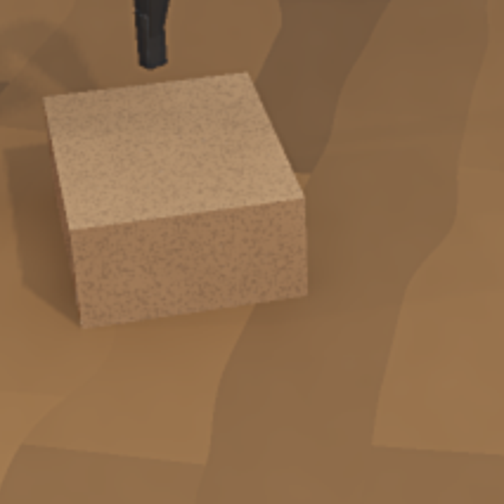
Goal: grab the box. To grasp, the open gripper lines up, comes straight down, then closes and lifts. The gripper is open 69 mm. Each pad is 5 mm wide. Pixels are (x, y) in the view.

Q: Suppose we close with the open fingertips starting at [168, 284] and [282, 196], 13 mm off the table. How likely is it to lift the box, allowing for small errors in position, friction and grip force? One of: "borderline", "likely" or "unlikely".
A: unlikely
